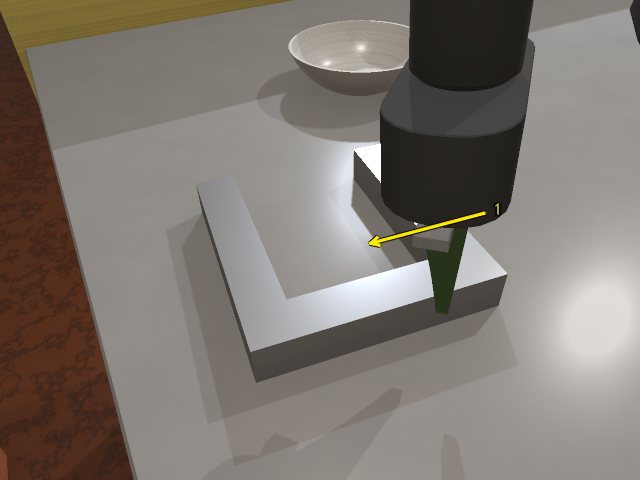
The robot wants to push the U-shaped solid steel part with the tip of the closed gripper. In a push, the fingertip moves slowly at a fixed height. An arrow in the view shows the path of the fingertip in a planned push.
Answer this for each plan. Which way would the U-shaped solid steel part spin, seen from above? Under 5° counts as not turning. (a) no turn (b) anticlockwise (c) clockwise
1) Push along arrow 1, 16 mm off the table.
a
